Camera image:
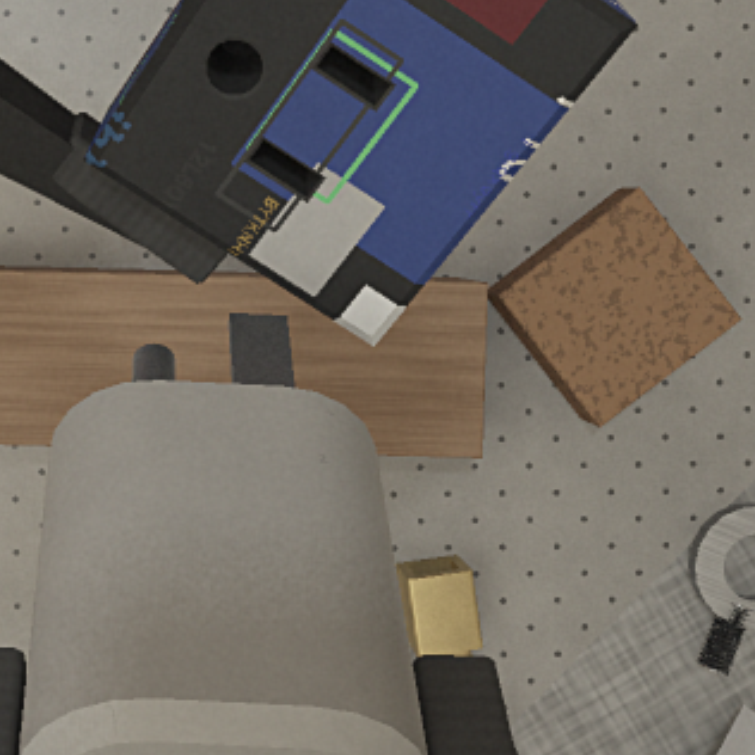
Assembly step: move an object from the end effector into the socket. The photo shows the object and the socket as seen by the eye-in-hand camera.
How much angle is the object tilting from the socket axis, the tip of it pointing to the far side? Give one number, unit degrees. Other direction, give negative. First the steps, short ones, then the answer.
Tip at (206, 359)
50 mm back along its center line: (218, 745)
If it were straight, that would be at (157, 643)
The difference has a component of 103.1 px to the far side
At about 9.76 px/mm, that's 103.1 / 9.76 = 10.6 mm
Its tail end leans asin(10.6 / 50) = 12° that way, so its tip points to the near side
Answer: -12
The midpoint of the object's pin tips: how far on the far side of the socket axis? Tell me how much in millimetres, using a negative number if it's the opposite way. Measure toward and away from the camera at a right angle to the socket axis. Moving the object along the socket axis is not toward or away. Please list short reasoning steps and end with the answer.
Tip at (206, 359), socket at (279, 98)
Gap along the axis ≈ 6.5 mm
Pushed straight in, it lands at (210, 334)
Its miss has a component of 243.0 px to the far side
Scale that way ≈ 8.32 px/mm
Offset = 243.0 / 8.32 = 29.2 mm
Answer: 29.2
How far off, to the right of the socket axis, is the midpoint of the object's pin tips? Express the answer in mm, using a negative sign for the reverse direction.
-3.7
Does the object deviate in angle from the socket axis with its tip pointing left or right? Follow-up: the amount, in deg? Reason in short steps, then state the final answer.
Tip at (206, 359)
50 mm back along its center line: (218, 745)
If it were straight, that would be at (157, 643)
The difference has a component of 76.1 px right
At about 12.33 px/mm, that's 76.1 / 12.33 = 6.2 mm
Its tail end leans asin(6.2 / 50) = 7° that way, so its tip points left
Answer: Left, 7°
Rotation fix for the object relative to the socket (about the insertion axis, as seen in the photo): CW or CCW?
CW
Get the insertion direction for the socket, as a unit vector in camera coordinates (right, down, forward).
[0.14, -0.38, 0.91]
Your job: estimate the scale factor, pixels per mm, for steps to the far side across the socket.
9.0
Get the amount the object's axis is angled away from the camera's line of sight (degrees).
40°
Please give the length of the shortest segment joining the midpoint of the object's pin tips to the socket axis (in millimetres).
29.5 mm
